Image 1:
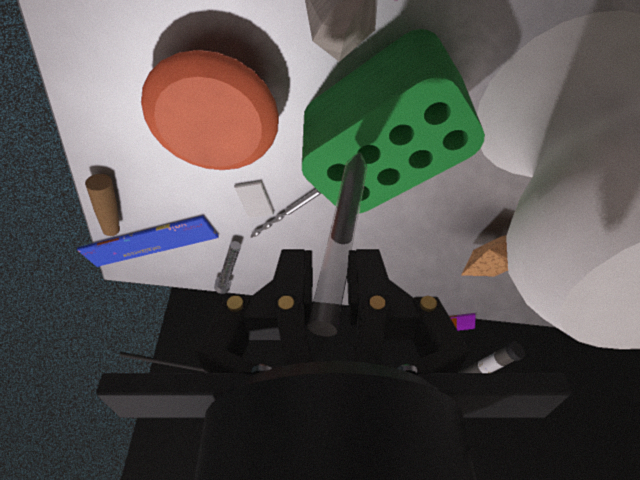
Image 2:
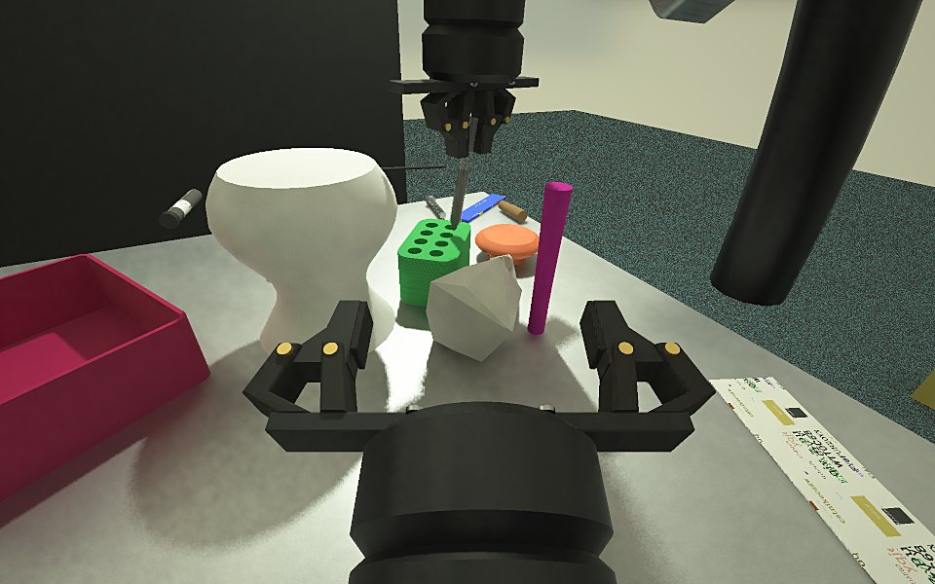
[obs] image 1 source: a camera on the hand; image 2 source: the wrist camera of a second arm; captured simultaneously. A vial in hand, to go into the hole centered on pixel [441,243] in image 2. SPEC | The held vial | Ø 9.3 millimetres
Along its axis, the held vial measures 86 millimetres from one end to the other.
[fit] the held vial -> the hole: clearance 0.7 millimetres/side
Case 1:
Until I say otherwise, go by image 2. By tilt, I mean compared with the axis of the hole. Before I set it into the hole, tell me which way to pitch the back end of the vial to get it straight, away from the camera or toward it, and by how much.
Toward the camera by 7°

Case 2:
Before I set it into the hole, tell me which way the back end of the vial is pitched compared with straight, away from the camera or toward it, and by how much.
Away from the camera by 7°

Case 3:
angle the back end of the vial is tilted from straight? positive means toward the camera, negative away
-7°

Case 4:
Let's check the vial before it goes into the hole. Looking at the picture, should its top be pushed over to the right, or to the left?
Left

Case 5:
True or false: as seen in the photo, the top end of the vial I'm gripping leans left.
False

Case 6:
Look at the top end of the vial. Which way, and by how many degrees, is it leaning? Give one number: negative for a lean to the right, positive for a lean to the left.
-8°

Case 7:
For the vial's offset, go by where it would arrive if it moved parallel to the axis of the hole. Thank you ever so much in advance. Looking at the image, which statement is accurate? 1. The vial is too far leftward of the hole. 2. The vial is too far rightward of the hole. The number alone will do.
2

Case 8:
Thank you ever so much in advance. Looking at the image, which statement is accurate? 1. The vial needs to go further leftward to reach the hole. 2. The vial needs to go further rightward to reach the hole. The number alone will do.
1

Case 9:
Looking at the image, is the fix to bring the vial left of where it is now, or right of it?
The fix is to bring it left.

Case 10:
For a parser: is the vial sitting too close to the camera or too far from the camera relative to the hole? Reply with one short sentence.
It is too far from the camera.

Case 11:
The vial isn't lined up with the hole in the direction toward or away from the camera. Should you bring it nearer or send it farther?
Nearer
